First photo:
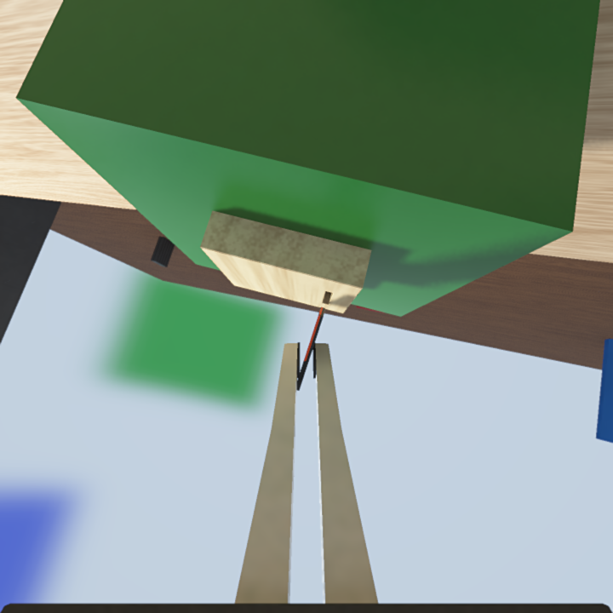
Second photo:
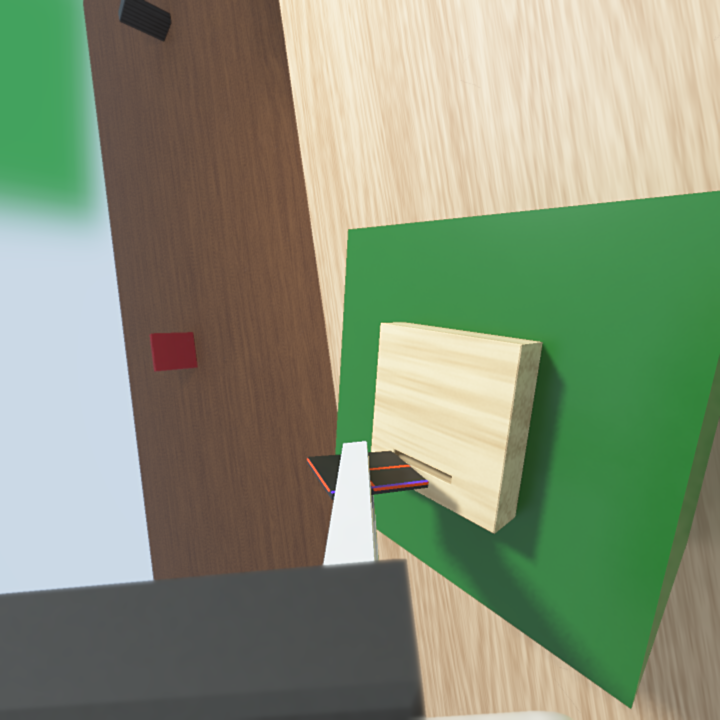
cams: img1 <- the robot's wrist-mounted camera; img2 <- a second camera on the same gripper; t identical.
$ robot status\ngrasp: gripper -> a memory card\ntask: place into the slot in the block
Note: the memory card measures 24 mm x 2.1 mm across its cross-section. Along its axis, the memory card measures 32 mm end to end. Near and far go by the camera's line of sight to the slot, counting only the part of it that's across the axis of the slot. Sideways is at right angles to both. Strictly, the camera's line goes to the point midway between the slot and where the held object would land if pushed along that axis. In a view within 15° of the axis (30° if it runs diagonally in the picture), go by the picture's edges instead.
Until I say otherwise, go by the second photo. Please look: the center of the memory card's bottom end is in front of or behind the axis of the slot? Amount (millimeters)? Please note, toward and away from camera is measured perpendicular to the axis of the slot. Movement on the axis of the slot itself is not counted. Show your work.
The second photo: leading end at [408, 467], slot at [420, 465]
The first photo: leading end at [322, 311], slot at [327, 298]
Let g be the gap along the axis, d the offset away from the second photo's camera, and s the offset downward in the second photo
s ≈ -1.1 mm
In the second photo it looks 3.9 mm out along the axis: 0.68 g + 0.73 d = 3.9
In the first photo it looks 5.7 mm out along the axis: 0.98 g + 0.17 d - 0.13 s = 5.7
Solving: g = 5.7 mm, d = 0.1 mm
Answer: behind, 0.1 mm

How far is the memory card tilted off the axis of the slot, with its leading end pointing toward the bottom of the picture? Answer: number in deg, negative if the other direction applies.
+14

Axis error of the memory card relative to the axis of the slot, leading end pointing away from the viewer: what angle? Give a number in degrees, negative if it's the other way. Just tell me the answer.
-13
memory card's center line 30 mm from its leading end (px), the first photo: [301, 375]
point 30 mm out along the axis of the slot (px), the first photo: [309, 368]
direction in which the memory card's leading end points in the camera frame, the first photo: [0.30, -0.94, -0.15]
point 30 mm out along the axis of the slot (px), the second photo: [356, 493]
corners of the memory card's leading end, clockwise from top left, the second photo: [391, 450], [429, 481], [428, 487], [390, 455]
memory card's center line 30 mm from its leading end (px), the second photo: [324, 475]
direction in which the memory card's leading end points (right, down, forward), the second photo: [0.91, 0.04, 0.42]
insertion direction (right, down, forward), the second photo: [0.73, -0.08, 0.68]
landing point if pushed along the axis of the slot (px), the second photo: [419, 463]
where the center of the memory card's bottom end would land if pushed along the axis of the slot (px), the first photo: [325, 298]

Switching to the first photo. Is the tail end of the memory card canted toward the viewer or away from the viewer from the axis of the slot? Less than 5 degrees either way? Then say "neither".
away

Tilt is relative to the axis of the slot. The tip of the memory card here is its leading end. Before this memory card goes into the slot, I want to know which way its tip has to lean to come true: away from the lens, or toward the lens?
Away from the lens
